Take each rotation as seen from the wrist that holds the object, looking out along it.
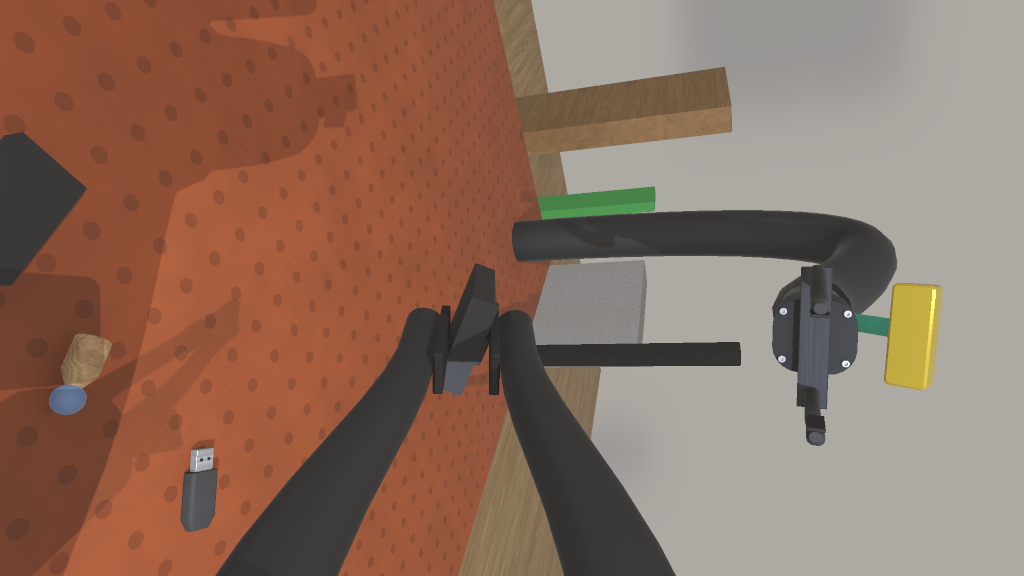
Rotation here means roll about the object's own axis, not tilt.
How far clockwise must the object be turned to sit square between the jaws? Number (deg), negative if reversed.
-20
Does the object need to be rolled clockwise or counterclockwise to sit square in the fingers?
Counterclockwise
